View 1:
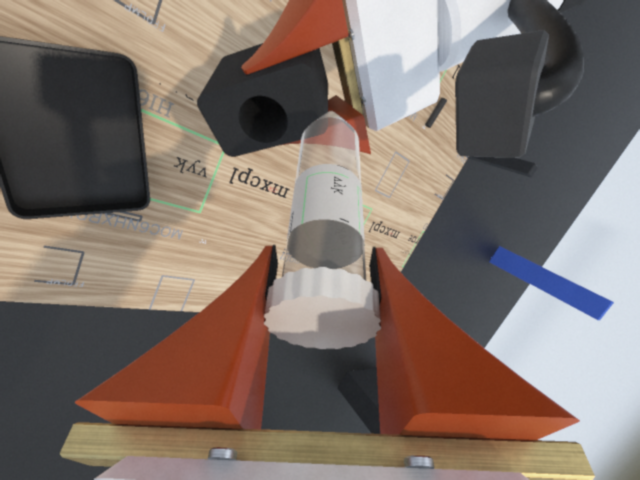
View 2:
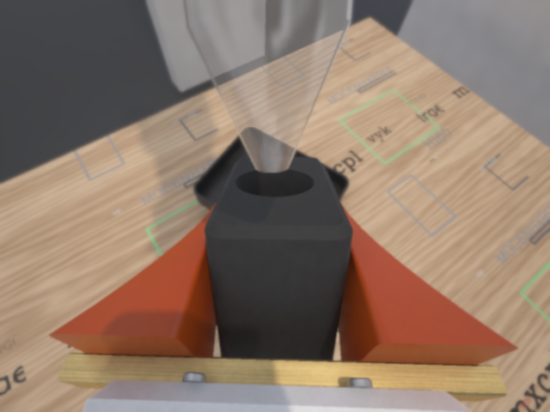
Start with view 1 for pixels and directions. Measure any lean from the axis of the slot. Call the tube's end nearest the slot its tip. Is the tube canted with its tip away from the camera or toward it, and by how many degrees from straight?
Tip toward the camera, 2.2°
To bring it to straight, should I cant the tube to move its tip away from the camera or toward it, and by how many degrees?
Tip away from the camera, 2.2°
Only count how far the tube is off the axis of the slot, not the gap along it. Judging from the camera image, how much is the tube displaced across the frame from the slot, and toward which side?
32 mm toward the right
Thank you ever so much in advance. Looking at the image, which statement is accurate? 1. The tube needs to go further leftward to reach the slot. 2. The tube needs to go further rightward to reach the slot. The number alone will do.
1
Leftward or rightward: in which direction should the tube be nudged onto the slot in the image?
Leftward
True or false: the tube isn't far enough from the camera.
True
